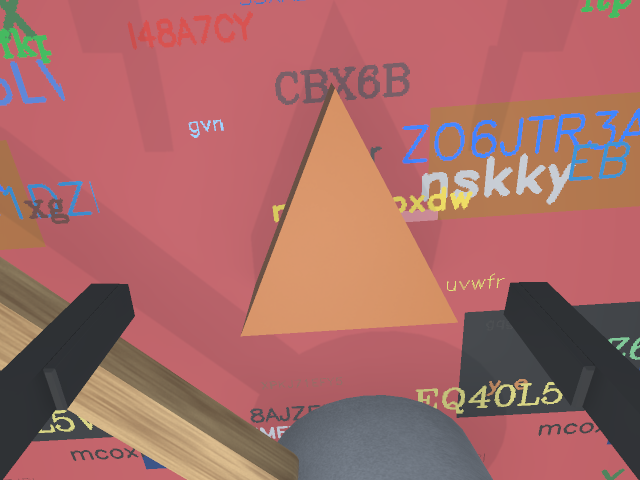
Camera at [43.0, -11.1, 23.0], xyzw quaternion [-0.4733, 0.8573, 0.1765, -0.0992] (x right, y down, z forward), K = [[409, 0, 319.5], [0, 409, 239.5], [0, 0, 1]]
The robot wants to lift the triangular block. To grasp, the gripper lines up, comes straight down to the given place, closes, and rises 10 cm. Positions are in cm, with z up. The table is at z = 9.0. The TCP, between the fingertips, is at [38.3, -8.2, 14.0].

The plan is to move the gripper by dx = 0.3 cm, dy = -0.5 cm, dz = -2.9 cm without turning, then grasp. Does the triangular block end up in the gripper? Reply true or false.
true
